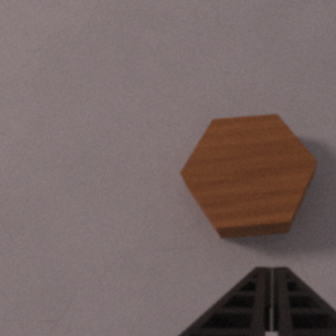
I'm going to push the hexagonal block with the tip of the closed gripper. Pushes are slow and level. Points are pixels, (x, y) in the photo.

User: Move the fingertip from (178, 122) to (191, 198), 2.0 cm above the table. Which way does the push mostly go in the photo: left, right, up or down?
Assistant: down

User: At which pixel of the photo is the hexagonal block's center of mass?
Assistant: (249, 174)

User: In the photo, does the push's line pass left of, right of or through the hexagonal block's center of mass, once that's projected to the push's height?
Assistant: Left of it

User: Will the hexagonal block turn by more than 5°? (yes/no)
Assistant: yes
